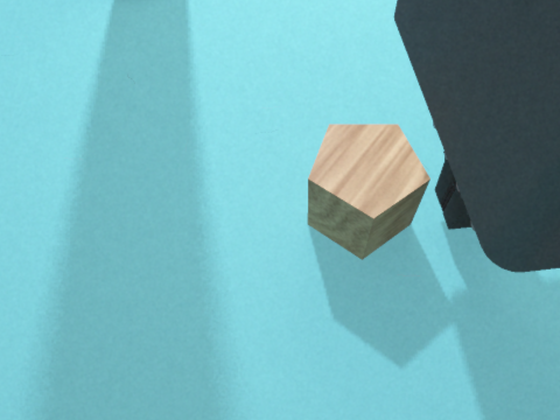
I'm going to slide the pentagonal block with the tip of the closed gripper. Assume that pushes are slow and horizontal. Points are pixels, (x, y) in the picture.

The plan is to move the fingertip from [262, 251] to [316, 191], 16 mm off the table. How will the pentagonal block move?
It slides, and turns clockwise by about 35° (seen from above).
